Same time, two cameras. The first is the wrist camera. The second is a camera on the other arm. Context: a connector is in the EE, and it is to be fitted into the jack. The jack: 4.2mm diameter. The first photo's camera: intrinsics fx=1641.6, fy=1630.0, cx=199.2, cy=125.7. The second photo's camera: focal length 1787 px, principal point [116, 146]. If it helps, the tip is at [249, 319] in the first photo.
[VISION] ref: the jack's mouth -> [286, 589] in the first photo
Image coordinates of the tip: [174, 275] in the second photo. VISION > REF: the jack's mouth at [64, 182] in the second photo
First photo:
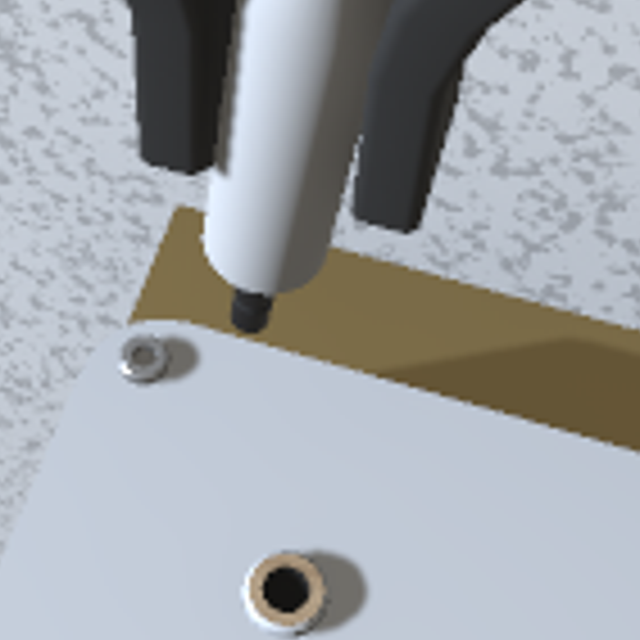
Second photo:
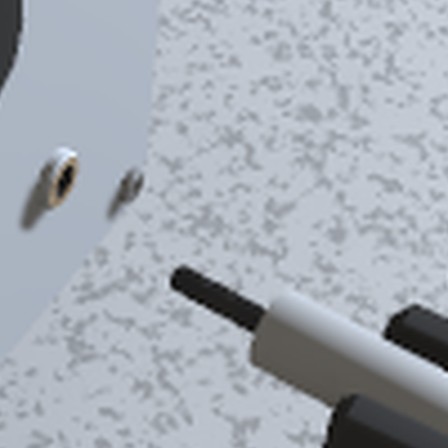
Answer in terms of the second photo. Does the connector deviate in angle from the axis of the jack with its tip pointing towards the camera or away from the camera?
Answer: Away
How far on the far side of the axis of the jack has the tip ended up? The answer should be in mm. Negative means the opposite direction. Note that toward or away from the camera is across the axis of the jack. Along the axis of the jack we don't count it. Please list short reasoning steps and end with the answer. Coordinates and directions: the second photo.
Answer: The second photo: tip at [174, 275], jack at [64, 182]
The first photo: tip at [249, 319], jack at [286, 589]
Let g be the gap along the axis, d the offset away from the second photo's camera, and s the offset downward in the second photo
s ≈ 4.7 mm
In the second photo it looks 17.5 mm out along the axis: 0.94 g + 0.35 d = 17.5
In the first photo it looks 22.6 mm out along the axis: 0.36 g + 0.81 d + 0.46 s = 22.6
Solving: g = 11.1 mm, d = 20.3 mm
Final answer: 20.3
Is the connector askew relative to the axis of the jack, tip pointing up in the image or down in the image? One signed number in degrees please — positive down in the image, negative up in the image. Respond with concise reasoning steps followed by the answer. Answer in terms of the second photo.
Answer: Tip at [174, 275]
30 mm back along its center line: [385, 388]
If it were straight, that would be at [394, 376]
The difference has a component of 14.4 px down in the image
At about 8.41 px/mm, that's 14.4 / 8.41 = 1.7 mm
Its back end leans asin(1.7 / 30) = 3° that way, so its tip points up in the image
Final answer: -3
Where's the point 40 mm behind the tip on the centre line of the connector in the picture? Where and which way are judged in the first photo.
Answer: [305, 47]
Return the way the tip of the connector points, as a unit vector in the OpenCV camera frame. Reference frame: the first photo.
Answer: [-0.07, 0.57, 0.82]
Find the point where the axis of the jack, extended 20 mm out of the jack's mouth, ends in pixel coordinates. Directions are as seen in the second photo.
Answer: [215, 250]
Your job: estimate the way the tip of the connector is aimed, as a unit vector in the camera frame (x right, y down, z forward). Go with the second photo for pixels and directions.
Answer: [-0.82, -0.42, 0.39]
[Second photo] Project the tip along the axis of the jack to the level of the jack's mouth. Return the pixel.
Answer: [98, 240]
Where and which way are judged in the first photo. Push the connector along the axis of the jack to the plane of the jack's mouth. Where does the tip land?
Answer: [246, 377]
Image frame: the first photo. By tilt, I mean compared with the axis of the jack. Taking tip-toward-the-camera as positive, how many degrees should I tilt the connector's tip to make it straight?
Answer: 2 degrees
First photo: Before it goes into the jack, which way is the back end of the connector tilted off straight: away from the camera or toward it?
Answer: The back end is tilted 2° toward the camera.
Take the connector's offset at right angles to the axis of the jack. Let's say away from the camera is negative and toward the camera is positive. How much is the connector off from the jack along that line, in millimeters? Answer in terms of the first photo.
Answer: -20.3 mm
